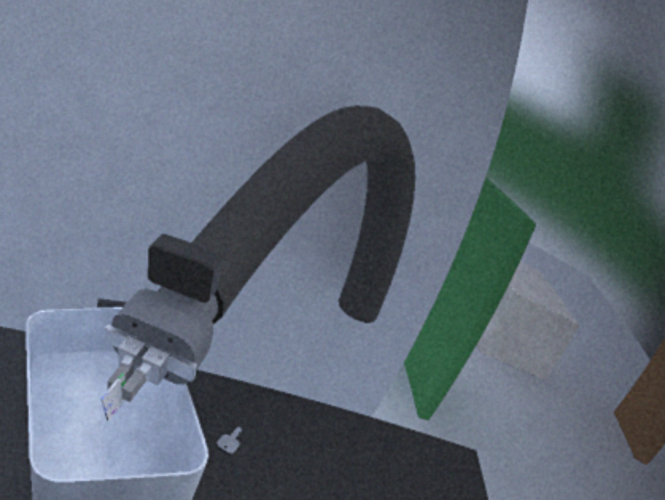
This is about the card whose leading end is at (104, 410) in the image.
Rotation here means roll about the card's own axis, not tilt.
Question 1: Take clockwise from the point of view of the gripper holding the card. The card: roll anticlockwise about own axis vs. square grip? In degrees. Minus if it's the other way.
-14
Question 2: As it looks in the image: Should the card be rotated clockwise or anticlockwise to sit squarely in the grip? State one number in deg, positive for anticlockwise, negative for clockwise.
-14
